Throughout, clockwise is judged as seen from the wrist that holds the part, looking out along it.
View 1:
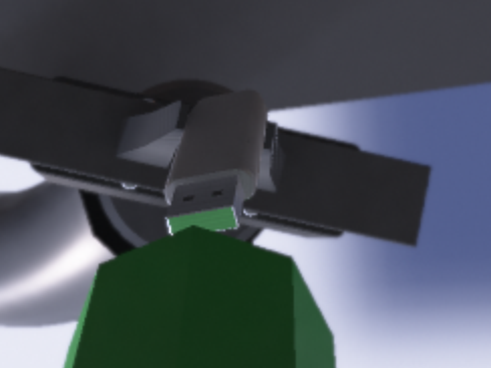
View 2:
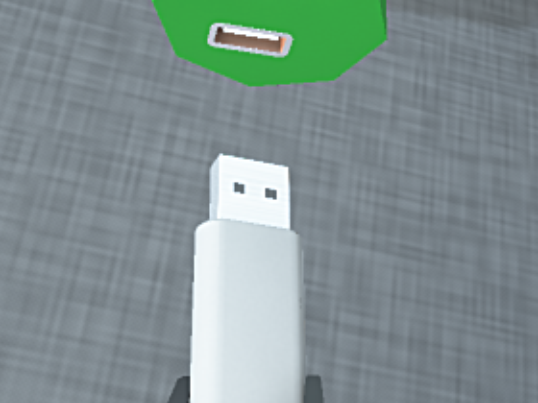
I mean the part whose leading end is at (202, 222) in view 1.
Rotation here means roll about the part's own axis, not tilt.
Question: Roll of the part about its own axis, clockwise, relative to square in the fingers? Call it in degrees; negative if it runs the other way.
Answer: 27
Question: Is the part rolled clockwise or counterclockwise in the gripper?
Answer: Clockwise
